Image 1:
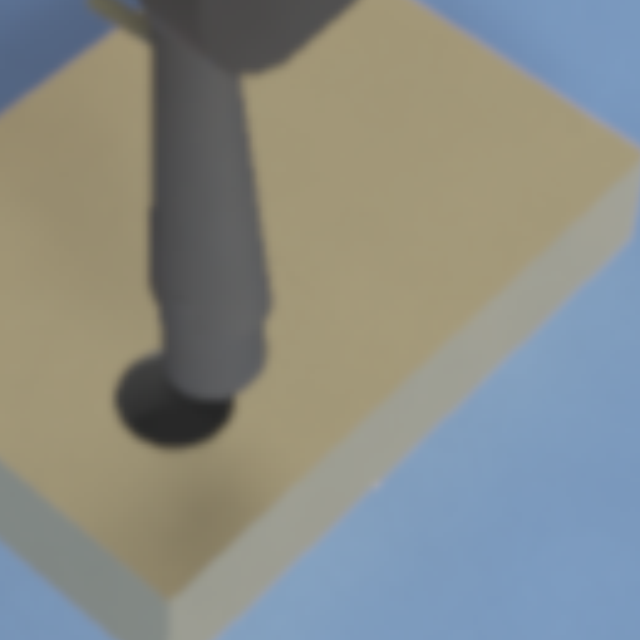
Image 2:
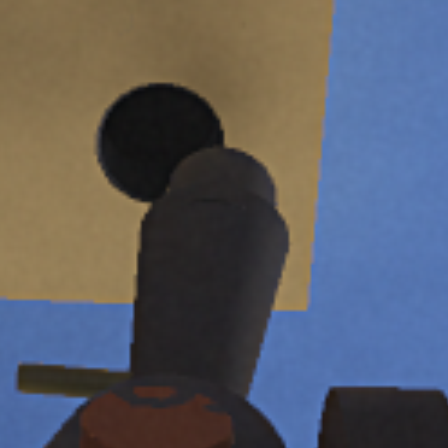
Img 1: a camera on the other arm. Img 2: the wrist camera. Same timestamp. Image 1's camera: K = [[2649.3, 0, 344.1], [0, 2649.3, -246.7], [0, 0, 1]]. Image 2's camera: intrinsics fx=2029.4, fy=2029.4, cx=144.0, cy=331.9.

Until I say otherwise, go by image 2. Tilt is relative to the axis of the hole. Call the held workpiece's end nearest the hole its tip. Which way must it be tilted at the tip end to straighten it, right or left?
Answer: left

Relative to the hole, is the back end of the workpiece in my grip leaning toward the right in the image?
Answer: No

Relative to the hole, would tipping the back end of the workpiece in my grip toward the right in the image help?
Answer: Yes

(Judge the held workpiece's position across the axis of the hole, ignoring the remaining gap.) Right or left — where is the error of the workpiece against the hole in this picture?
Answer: Right

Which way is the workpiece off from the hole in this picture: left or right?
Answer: right

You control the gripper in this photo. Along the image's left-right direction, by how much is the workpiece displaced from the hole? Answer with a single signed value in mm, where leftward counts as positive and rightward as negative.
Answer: -4 mm

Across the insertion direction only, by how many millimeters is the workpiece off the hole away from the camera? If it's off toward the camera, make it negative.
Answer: +1 mm
